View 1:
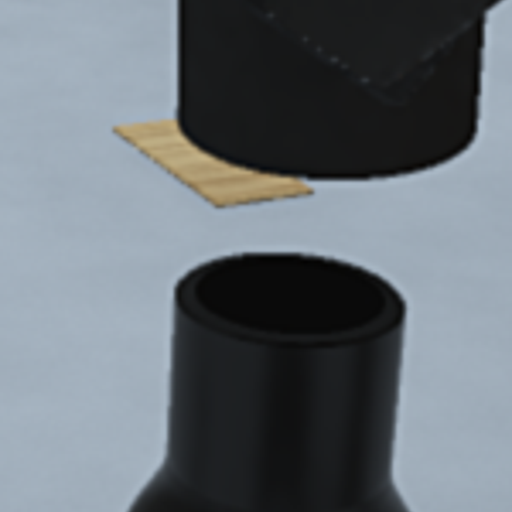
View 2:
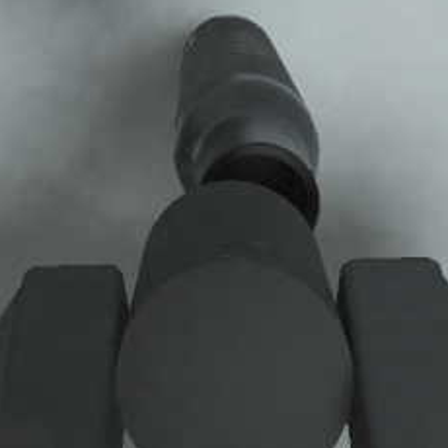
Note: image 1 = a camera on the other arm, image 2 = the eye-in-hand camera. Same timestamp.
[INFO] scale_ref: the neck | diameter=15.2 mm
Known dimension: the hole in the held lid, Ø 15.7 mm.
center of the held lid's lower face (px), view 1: [325, 126]
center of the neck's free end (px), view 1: [289, 294]
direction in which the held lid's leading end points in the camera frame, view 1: [0.02, 0.92, 0.38]
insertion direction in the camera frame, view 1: [-0.01, 0.93, 0.36]
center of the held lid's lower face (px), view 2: [231, 269]
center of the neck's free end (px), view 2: [257, 205]
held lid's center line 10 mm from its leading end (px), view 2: [232, 320]
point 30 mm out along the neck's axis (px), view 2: [287, 358]
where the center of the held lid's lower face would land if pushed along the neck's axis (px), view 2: [226, 216]
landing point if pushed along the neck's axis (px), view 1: [311, 319]
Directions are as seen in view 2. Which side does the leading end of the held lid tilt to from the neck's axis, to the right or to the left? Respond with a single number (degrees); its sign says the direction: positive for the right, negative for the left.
2
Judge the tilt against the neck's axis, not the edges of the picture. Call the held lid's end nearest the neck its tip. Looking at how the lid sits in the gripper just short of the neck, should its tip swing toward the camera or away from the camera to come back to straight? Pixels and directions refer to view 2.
Its tip should swing 2° toward the camera.
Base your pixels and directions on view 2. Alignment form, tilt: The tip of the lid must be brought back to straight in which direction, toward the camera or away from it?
The tip must be brought back 2° toward the camera.
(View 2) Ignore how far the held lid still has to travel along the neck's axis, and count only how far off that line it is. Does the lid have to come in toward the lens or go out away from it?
in
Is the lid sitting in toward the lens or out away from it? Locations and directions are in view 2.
out
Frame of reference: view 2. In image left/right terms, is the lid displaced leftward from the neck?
Yes
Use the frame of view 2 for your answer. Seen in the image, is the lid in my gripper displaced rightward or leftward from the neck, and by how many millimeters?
Leftward, 3.8 mm
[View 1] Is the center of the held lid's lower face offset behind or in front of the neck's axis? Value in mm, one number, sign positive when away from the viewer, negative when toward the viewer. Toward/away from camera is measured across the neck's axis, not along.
-3.6
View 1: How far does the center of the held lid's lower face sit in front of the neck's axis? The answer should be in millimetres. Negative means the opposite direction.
3.6
